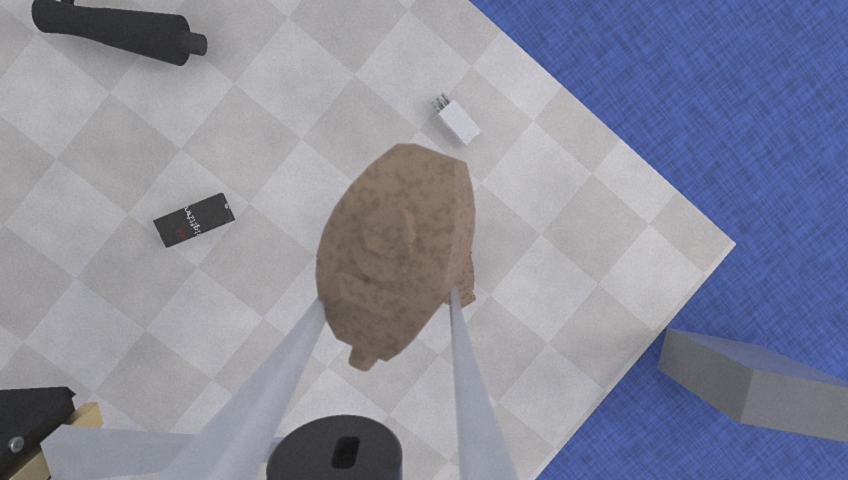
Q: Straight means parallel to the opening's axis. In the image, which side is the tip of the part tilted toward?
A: Left
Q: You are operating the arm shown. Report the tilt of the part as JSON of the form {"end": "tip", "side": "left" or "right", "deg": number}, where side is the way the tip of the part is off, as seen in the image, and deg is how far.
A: {"end": "tip", "side": "left", "deg": 17.3}
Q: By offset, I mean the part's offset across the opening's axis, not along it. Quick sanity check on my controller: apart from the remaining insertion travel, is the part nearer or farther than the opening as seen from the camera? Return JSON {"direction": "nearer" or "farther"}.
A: {"direction": "farther"}
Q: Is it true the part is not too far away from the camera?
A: No
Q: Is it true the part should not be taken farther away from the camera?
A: Yes
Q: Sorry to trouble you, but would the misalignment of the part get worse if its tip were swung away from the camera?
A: Yes
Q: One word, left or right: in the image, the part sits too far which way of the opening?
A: right
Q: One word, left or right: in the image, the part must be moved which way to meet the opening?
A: left
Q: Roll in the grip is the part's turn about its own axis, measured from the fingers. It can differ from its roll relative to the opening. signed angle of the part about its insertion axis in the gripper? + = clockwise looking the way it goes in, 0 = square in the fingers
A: +15.8°
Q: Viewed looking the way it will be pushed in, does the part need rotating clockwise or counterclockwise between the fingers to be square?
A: counterclockwise
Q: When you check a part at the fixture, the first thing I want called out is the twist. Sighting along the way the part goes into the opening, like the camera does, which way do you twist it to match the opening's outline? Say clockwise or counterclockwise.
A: counterclockwise
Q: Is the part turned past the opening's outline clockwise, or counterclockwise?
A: clockwise
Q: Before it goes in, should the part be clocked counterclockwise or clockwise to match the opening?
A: counterclockwise
